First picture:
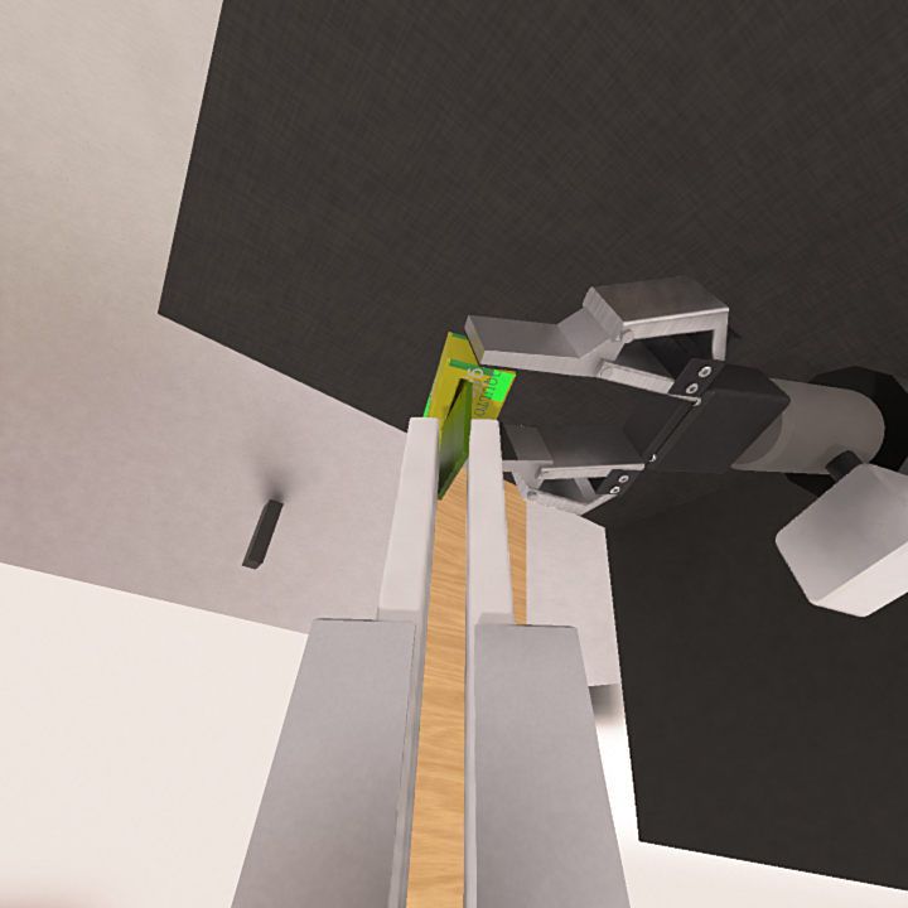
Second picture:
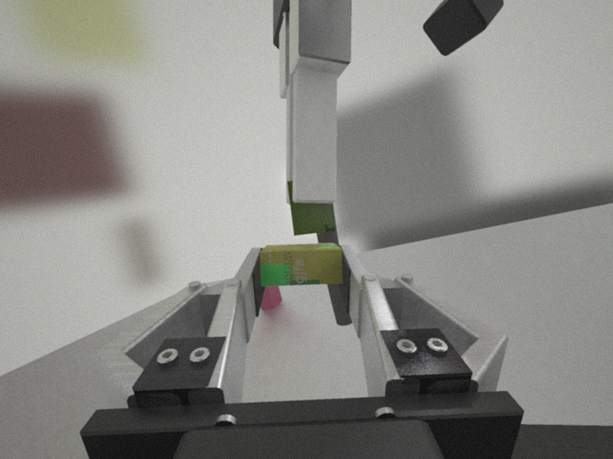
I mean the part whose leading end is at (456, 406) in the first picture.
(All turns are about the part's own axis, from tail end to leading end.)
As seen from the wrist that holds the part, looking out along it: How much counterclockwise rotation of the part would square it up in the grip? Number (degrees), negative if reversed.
20
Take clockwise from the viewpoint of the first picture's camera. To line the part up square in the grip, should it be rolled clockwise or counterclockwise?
counterclockwise
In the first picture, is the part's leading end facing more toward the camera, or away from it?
away
